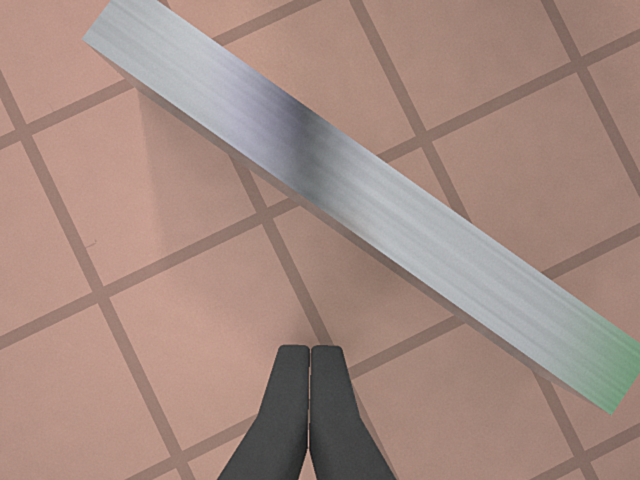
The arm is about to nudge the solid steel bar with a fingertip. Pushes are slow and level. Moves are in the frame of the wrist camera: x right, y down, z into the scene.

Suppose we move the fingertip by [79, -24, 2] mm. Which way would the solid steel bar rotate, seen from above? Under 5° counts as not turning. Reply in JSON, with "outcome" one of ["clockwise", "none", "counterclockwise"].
{"outcome": "counterclockwise"}

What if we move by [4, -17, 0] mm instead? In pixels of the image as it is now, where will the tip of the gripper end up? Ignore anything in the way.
[324, 306]

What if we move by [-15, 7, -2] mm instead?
[257, 392]

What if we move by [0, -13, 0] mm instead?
[309, 318]

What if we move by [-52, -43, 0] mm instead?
[130, 216]
